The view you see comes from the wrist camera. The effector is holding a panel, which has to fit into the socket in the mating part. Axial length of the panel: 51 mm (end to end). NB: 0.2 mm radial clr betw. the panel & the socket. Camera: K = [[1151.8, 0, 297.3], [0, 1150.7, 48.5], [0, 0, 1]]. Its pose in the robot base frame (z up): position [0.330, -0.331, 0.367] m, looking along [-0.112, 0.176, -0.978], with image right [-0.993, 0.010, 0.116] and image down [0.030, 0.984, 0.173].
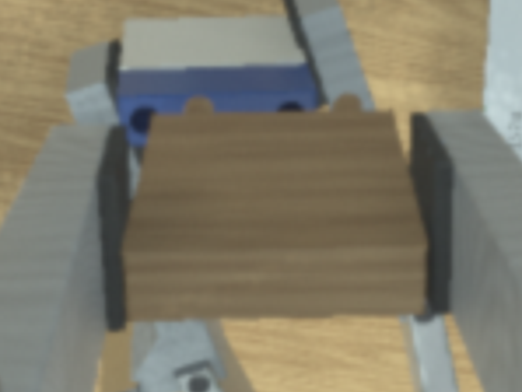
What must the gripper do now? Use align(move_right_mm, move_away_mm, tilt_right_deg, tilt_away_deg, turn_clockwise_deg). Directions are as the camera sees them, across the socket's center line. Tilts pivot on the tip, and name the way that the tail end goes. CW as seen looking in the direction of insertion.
align(-8.7, 1.4, 5, -2, 1)
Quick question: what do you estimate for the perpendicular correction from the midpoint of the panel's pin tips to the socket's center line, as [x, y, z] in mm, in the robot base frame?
[8.3, 2.8, -0.4]
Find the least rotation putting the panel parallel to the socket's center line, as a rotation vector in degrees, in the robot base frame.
[2, -5, 1]
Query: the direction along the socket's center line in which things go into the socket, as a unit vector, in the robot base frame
[0.00, -0.14, -0.99]
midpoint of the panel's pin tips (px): (273, 106)
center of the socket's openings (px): (218, 118)
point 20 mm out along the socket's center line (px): (225, 170)
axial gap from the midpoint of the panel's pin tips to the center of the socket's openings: 3.2 mm
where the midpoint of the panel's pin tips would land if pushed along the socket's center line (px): (271, 99)
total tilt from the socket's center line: 6°
